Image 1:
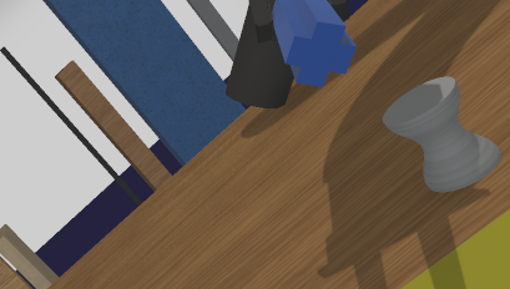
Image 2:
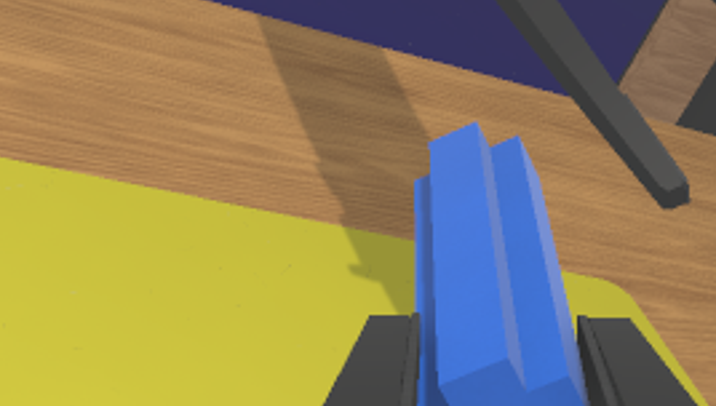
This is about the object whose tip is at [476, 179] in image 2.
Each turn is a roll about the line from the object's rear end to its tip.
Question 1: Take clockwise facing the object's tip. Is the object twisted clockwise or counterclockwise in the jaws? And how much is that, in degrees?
Clockwise, 25°
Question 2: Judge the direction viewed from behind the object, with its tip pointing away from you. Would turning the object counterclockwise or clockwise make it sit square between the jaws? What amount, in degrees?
Clockwise, 25°
